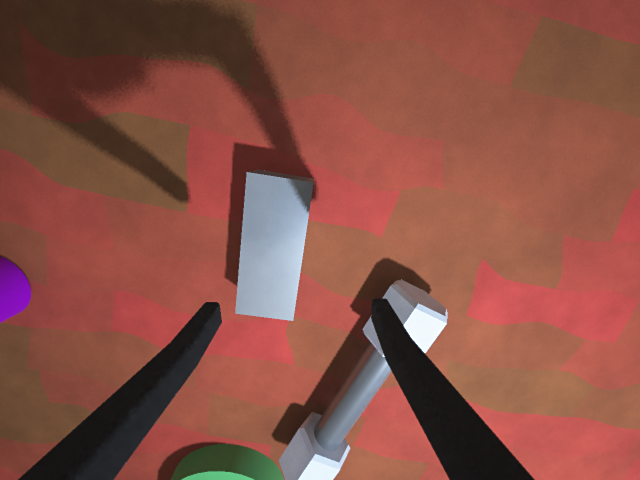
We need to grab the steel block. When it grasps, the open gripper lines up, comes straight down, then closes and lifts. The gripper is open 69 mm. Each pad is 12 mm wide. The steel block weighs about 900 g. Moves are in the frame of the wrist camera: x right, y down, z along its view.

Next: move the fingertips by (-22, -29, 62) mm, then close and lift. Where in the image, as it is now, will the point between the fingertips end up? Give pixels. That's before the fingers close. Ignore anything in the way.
(271, 246)

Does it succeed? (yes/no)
yes

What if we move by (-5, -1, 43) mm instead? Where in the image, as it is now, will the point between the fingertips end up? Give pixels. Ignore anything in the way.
(294, 292)

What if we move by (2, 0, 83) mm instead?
(308, 283)
